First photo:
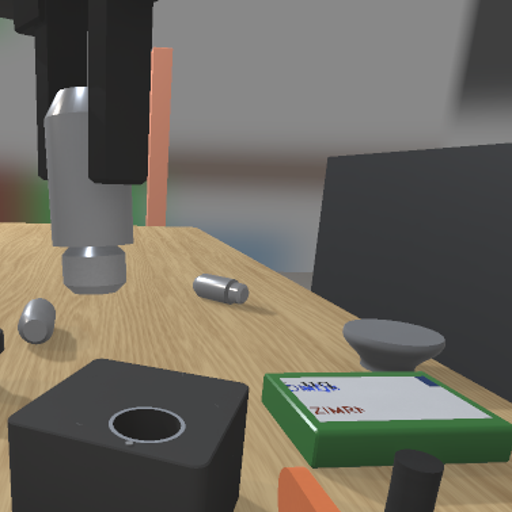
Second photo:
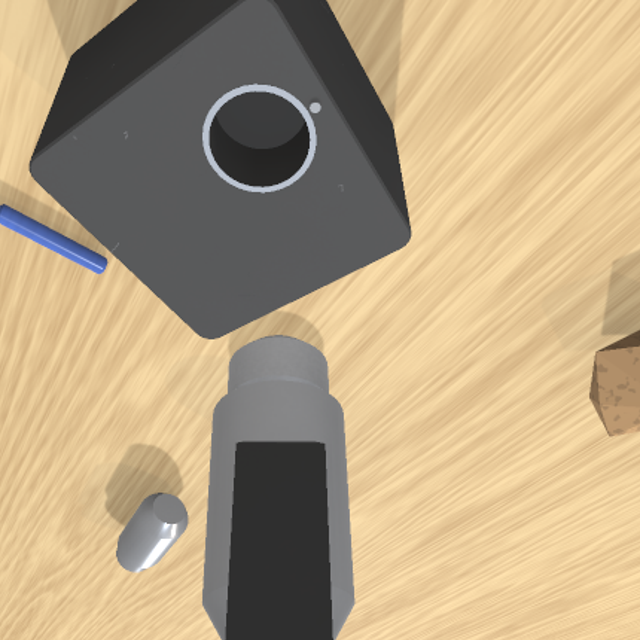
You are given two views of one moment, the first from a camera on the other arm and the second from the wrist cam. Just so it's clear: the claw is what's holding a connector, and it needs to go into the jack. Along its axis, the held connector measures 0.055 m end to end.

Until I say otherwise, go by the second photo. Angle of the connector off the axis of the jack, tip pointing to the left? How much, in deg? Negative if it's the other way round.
1
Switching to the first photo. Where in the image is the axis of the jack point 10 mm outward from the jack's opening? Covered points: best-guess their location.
(148, 391)
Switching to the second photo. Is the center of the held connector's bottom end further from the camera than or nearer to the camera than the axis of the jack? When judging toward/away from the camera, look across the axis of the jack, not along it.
Further
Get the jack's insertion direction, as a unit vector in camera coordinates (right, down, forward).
[0.00, -0.81, 0.58]
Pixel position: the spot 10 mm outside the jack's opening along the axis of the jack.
(258, 171)
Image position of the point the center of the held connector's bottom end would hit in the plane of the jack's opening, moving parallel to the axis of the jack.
(279, 242)
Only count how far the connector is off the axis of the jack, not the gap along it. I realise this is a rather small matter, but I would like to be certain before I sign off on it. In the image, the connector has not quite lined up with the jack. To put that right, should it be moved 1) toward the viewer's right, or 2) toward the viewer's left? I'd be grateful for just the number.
2
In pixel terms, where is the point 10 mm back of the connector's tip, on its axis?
(278, 400)
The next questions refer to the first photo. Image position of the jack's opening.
(146, 423)
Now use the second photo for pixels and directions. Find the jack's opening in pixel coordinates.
(259, 141)
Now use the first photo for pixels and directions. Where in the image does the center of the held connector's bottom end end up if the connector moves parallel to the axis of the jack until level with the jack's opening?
(95, 397)
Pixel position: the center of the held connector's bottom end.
(95, 291)
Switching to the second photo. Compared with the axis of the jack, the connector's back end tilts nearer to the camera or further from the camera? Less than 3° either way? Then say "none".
Further
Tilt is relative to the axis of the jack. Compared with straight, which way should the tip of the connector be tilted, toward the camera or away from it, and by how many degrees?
Away from the camera, 5°
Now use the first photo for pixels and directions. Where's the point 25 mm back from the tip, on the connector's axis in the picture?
(91, 205)
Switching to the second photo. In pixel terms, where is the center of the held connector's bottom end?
(278, 357)
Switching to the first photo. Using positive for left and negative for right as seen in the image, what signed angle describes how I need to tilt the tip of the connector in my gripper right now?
3°
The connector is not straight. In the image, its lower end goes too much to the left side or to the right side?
right
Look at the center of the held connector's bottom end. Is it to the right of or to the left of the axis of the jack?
Left
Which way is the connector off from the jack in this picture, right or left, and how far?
Left, 16 mm
